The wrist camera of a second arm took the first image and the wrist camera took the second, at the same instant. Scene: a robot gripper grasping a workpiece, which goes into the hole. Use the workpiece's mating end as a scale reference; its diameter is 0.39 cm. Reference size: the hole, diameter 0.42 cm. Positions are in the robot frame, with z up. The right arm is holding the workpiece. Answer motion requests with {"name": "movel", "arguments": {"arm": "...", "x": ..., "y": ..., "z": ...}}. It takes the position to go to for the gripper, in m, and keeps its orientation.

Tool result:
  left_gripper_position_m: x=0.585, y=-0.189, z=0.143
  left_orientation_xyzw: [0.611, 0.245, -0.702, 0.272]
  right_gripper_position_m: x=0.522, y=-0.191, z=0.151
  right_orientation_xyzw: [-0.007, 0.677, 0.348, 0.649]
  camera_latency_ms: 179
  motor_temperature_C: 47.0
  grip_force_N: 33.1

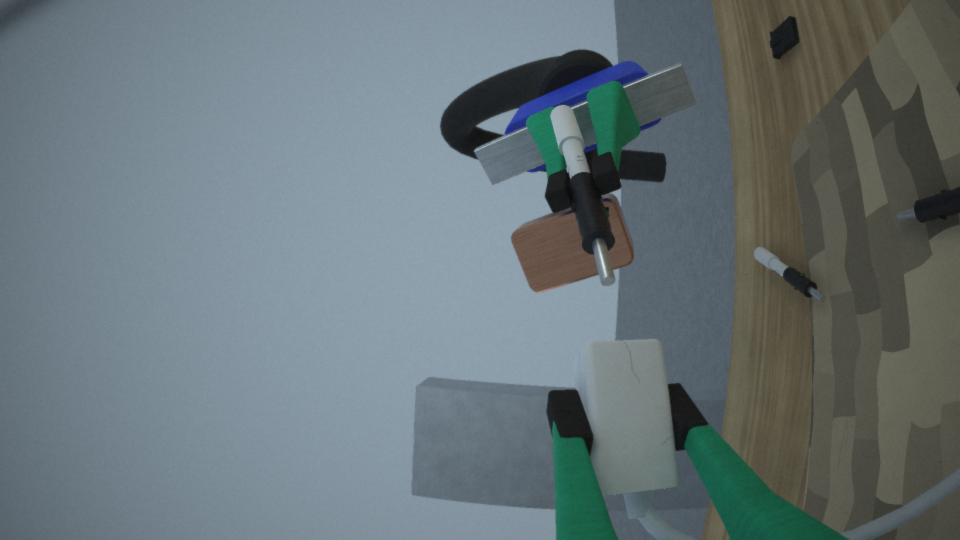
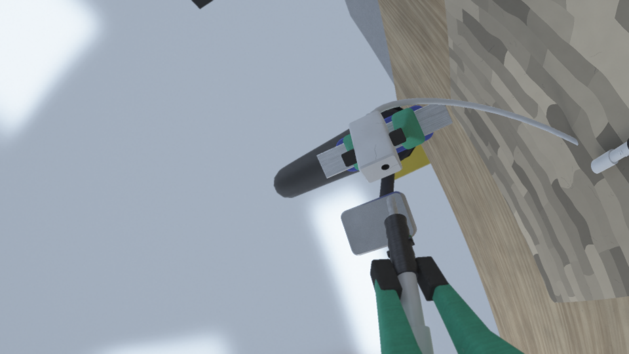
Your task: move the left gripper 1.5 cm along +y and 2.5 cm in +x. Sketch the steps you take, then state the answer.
Now at x=0.585, y=-0.189, z=0.143
Move by x=0.025, y=0.015, z=0.000
x: 0.585 + 0.025 = 0.610
y: -0.189 + 0.015 = -0.174
z: 0.143 + 0.000 = 0.143
Answer: {"name": "movel", "arguments": {"arm": "left", "x": 0.610, "y": -0.174, "z": 0.143}}

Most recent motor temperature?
47.0 C
